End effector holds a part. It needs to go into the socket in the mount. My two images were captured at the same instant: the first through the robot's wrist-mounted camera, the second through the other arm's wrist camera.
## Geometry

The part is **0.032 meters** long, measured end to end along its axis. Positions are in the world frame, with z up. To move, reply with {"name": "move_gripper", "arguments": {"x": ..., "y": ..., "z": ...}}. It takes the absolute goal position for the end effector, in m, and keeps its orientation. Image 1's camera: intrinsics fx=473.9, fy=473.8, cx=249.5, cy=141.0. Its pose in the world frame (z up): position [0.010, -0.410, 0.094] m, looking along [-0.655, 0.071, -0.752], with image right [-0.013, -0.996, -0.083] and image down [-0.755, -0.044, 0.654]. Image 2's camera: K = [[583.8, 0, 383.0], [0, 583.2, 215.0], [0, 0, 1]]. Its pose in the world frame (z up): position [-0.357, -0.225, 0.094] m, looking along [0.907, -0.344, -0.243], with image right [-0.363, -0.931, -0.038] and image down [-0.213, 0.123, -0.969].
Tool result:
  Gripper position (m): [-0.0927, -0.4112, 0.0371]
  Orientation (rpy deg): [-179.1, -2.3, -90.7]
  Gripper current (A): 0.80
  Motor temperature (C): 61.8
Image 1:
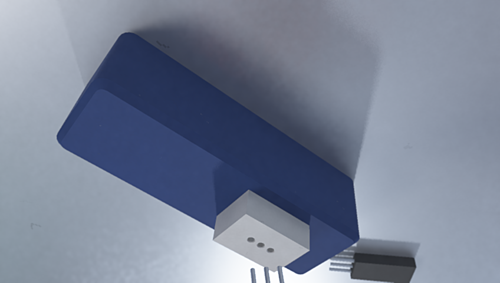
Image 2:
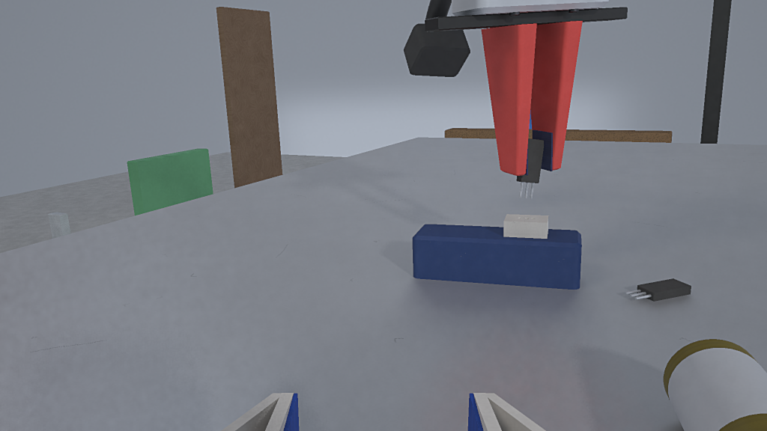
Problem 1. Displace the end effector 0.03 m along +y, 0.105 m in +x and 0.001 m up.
{"name": "move_gripper", "arguments": {"x": 0.0123, "y": -0.3812, "z": 0.0381}}
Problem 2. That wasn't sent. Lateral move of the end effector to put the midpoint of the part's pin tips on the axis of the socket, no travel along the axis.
{"name": "move_gripper", "arguments": {"x": -0.0967, "y": -0.4092, "z": 0.0371}}
